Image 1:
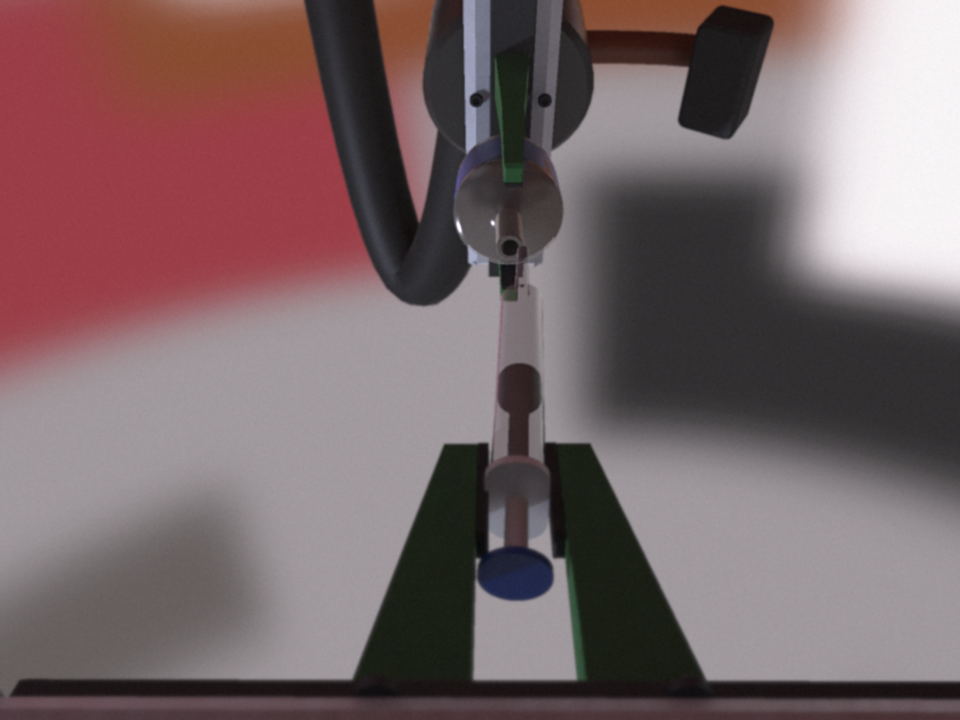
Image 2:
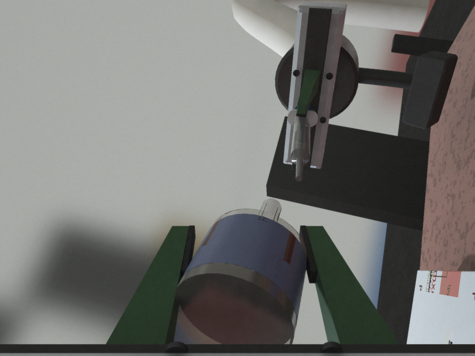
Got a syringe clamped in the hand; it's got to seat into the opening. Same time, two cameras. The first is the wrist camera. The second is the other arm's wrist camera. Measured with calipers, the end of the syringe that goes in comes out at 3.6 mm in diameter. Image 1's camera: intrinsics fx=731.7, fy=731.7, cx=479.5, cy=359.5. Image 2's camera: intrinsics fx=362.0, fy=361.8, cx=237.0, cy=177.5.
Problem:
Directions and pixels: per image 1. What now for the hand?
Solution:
Tilt the syringe's back end 3 deg right and 6 deg toward the camera, pivoting on its leading end. Move the syringe 3.5 mm left and 7.8 mm away from the camera. Then slide it straight in.
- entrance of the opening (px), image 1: (510, 247)
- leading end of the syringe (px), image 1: (522, 250)
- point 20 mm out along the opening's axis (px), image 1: (511, 277)
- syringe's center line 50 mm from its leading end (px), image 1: (520, 368)
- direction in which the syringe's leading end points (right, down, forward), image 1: [0.06, -0.61, 0.79]
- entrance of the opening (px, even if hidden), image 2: (271, 206)
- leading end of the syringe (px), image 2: (298, 178)
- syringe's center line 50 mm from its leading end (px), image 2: (301, 138)
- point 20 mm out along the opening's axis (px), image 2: (280, 182)
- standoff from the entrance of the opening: 20.9 mm
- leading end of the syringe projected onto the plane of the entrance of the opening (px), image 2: (291, 204)
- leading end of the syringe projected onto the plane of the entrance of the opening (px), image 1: (520, 221)
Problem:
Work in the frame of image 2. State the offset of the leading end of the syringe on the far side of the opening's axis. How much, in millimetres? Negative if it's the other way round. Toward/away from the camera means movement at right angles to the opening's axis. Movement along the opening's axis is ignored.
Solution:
-4.3
